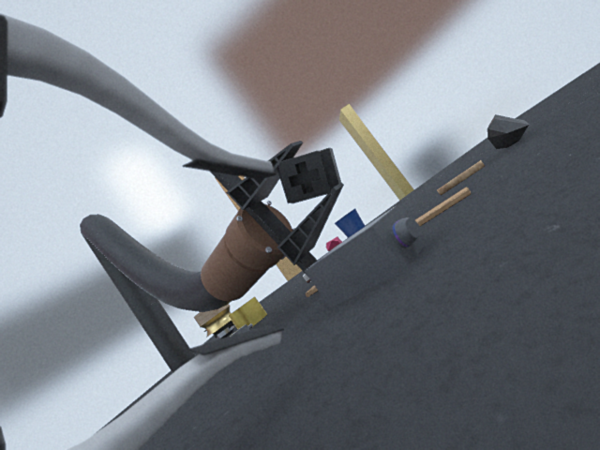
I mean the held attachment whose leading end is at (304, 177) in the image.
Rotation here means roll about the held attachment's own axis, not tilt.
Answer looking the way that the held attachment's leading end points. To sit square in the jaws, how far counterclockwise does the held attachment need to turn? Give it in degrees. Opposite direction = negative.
-29.5
